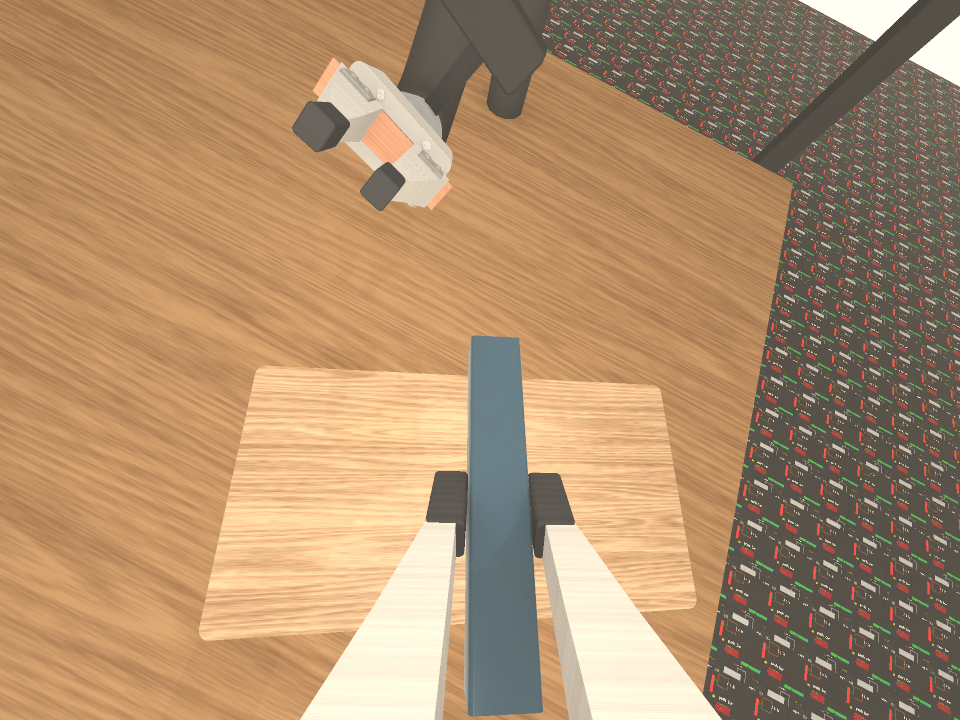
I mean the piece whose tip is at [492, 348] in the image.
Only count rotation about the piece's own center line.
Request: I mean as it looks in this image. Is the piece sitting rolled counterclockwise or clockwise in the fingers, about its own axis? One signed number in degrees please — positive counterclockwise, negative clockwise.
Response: -5.5
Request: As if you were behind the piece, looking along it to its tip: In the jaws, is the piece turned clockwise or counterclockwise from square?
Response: clockwise
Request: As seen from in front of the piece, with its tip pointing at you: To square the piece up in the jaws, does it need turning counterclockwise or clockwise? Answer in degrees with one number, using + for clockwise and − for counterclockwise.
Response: +5.5
